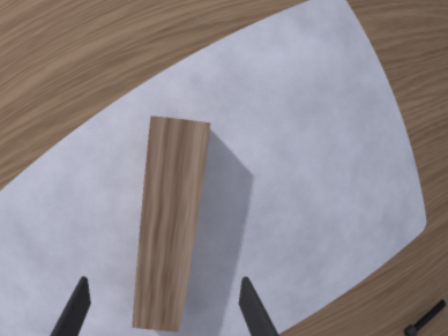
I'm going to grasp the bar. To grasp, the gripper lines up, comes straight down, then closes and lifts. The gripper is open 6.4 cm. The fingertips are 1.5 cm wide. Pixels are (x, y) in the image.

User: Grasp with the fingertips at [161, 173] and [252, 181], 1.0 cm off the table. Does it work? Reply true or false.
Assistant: false
